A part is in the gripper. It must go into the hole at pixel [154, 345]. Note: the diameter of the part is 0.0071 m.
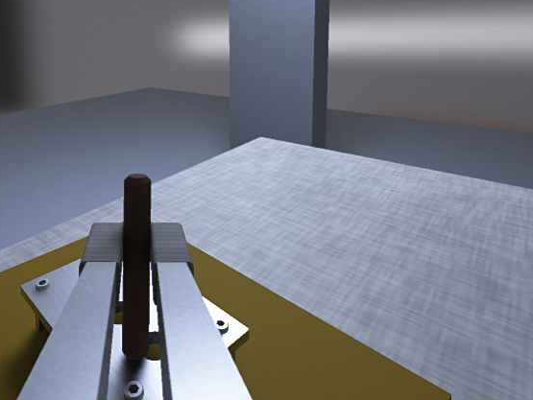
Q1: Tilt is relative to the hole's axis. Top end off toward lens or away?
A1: away
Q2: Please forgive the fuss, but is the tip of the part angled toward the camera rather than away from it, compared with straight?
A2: Yes
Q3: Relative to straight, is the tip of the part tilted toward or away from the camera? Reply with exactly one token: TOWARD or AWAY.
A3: TOWARD
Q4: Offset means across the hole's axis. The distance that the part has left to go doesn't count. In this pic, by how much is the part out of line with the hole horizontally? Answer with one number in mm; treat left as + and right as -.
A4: +5.2 mm
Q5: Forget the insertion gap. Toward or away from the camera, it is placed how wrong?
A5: Too much toward the camera
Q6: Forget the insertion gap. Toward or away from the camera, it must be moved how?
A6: Away from the camera
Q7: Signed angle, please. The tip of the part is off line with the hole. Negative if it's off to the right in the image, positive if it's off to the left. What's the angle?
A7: 3°
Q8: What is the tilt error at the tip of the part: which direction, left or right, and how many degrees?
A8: Left, 3°
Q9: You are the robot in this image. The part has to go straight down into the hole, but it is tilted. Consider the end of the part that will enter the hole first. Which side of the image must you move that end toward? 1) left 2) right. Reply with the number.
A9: 2
